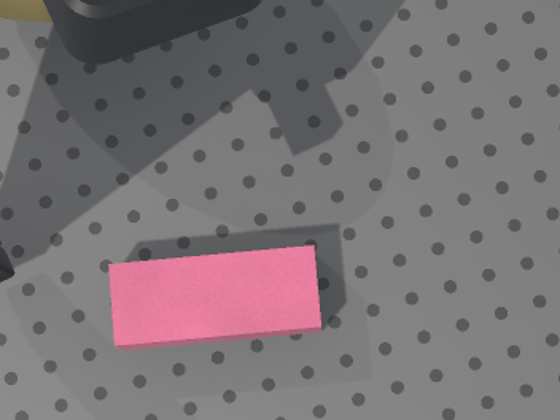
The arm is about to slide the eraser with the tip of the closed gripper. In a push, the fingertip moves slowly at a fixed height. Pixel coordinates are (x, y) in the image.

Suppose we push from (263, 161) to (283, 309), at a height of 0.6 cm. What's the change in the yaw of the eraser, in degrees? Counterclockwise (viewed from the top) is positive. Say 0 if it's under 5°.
-41
